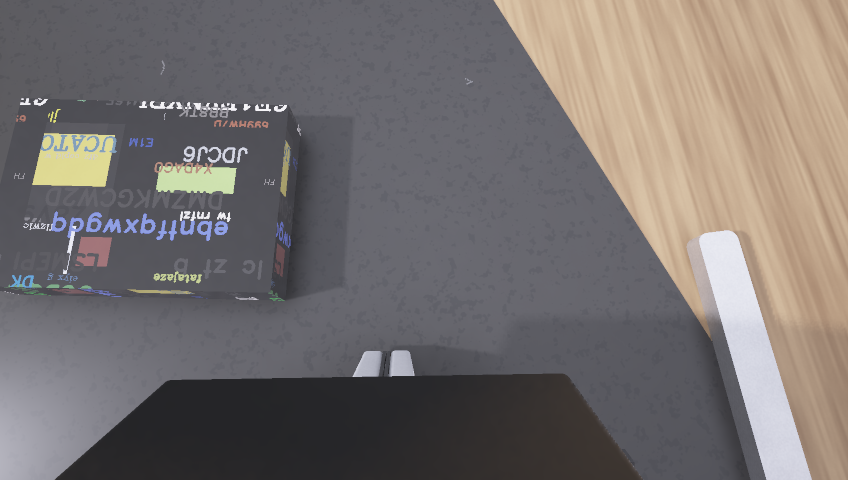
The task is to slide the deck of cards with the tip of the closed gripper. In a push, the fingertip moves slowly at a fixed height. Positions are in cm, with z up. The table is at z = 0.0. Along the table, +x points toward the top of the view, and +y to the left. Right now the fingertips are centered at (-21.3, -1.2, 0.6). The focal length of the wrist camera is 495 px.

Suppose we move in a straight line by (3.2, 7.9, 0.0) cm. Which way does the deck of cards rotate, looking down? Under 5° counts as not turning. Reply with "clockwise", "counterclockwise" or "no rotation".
no rotation

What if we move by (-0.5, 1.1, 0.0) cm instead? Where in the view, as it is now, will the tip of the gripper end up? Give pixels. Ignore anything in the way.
(353, 386)
